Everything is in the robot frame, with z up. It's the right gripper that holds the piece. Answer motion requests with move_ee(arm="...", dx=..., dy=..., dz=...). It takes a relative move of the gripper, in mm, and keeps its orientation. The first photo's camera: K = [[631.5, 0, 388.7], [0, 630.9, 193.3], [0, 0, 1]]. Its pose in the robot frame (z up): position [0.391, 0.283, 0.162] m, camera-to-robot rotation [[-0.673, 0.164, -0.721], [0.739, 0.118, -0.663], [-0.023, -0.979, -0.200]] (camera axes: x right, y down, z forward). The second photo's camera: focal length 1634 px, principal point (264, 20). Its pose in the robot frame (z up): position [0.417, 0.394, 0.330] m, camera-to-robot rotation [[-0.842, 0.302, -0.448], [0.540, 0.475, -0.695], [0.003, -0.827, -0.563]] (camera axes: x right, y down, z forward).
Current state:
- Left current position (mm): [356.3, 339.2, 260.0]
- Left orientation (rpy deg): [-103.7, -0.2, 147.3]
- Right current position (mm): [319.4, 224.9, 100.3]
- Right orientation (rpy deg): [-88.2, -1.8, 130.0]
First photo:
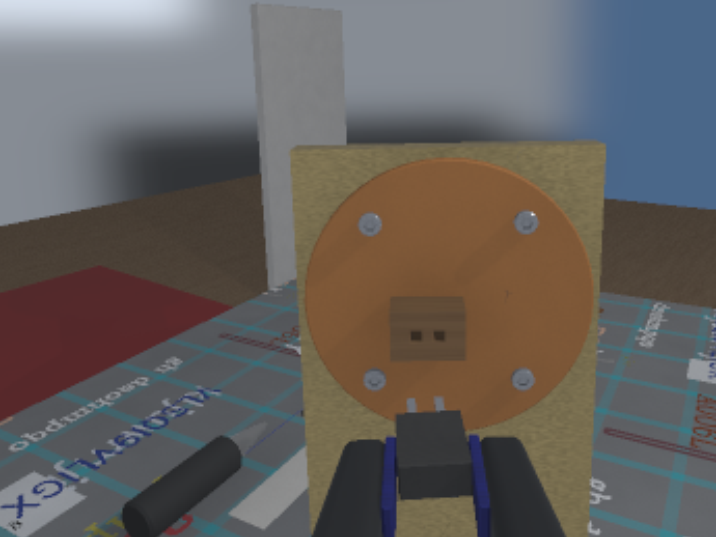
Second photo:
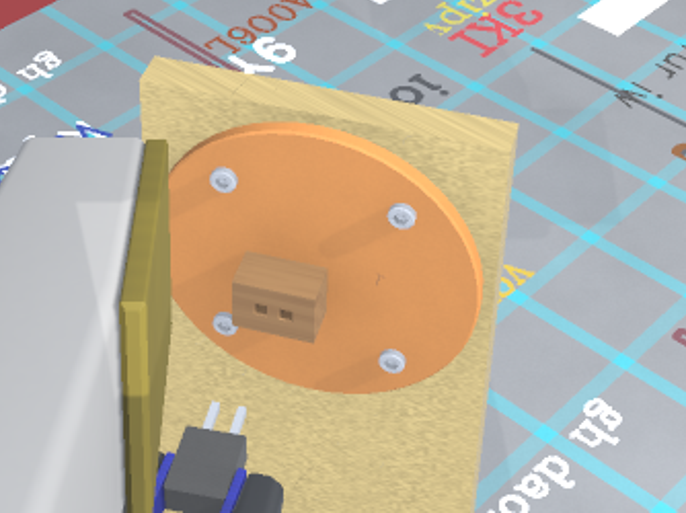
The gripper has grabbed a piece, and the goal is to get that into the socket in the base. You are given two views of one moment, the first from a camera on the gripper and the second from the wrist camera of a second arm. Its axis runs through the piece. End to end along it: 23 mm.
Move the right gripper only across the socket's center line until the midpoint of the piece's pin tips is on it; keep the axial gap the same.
move_ee(arm="right", dx=-0.7, dy=0.8, dz=2.1)
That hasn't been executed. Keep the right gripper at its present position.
move_ee(arm="right", dx=0.0, dy=0.0, dz=0.0)
